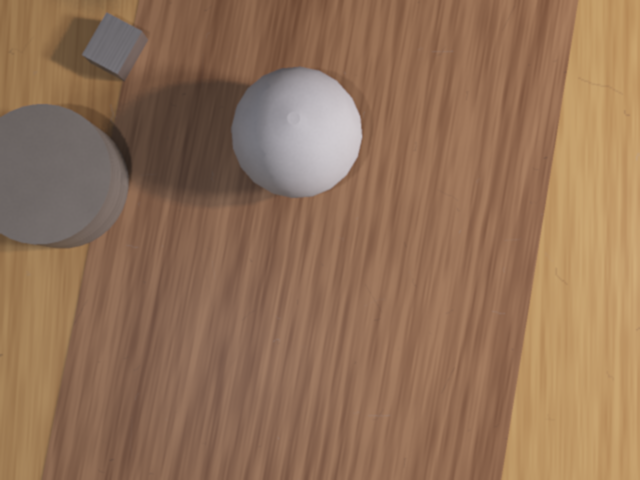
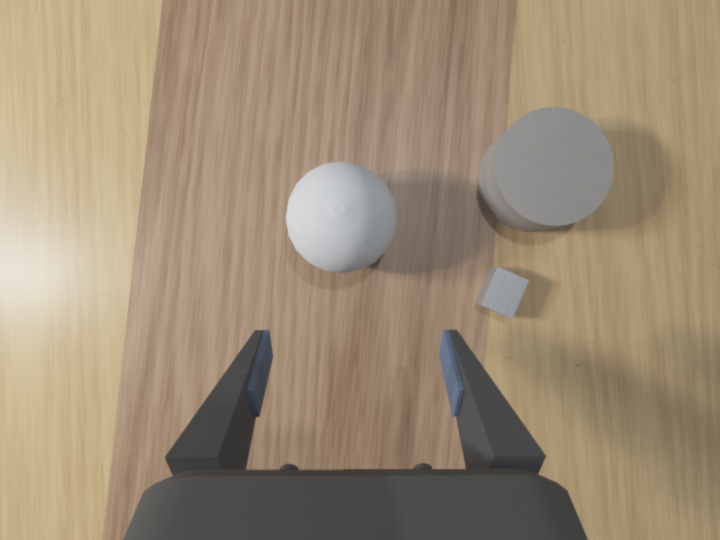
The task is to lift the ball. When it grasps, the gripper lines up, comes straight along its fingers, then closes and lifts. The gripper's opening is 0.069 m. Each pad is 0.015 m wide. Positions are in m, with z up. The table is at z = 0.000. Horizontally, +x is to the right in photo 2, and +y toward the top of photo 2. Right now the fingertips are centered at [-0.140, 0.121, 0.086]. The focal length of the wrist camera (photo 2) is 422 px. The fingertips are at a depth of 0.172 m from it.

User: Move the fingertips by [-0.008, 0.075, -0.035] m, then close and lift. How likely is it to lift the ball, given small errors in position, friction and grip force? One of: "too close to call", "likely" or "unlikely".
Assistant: unlikely

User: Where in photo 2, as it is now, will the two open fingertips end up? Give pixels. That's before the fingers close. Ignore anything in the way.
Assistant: [269, 179] and [409, 180]
